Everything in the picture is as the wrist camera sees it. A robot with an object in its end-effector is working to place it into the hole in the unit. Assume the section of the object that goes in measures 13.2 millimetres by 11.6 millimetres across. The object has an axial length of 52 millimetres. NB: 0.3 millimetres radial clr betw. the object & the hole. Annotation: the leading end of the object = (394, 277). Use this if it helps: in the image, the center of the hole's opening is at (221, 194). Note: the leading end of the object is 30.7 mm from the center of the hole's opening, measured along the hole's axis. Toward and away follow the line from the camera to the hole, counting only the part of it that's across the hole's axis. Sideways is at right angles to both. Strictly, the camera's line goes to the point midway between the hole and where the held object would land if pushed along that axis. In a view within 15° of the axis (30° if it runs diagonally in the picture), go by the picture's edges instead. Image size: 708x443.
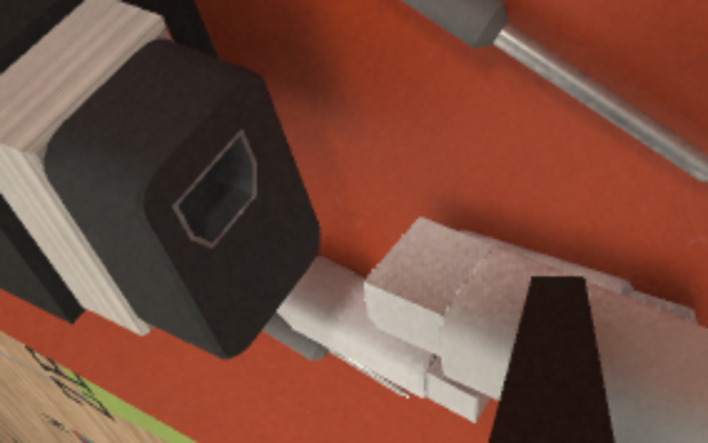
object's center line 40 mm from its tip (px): (664, 391)
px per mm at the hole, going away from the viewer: 3.9
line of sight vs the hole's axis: 56°
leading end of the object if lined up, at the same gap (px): (397, 268)
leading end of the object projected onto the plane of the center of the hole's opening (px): (218, 202)
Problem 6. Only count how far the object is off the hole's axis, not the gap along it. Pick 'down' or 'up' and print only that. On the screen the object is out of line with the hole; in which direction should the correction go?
up
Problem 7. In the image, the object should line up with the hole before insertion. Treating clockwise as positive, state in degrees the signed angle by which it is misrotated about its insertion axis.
+11°
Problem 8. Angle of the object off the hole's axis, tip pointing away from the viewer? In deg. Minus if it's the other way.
0
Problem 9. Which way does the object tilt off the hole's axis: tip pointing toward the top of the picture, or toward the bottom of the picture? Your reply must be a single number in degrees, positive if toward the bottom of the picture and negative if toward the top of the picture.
0
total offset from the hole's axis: 0.0012 m
